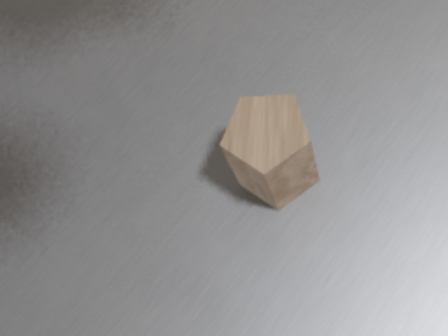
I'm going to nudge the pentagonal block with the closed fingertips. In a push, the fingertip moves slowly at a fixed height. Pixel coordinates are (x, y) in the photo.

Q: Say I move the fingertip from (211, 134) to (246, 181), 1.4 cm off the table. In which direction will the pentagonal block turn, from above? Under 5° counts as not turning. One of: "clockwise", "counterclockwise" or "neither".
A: counterclockwise

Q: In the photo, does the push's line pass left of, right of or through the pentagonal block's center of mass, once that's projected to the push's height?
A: Left of it

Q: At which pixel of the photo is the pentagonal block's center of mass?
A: (273, 151)

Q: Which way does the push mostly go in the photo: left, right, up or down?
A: down
